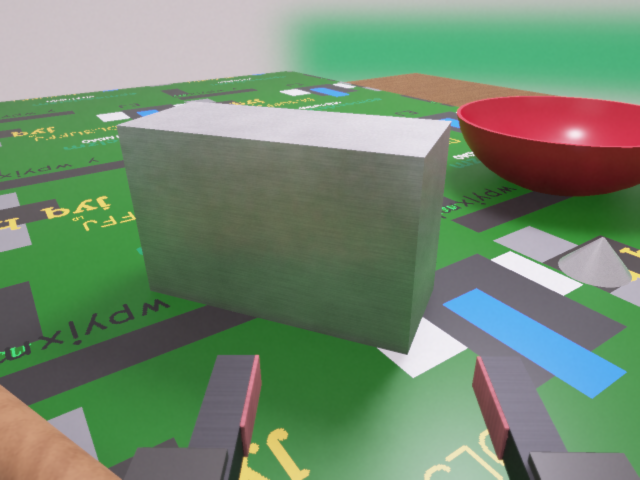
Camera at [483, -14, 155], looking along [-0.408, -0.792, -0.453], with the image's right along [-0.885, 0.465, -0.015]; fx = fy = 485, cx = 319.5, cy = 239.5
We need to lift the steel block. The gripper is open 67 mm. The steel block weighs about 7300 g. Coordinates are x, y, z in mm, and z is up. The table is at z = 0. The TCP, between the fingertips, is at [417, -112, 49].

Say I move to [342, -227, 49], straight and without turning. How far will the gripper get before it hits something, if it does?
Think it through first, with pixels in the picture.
Path of the gripper's tip: [366, 370] to [368, 202]
Height above the table: 49 mm to 49 mm
After 86 mm, a finger hits the steel block at [295, 233].
Answer: About 86 mm

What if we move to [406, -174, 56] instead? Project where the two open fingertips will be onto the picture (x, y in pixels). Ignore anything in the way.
[229, 258] and [389, 258]

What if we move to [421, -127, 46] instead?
[233, 353] and [432, 354]

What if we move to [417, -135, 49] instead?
[236, 329] and [426, 330]

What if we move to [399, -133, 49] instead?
[284, 318] and [468, 318]
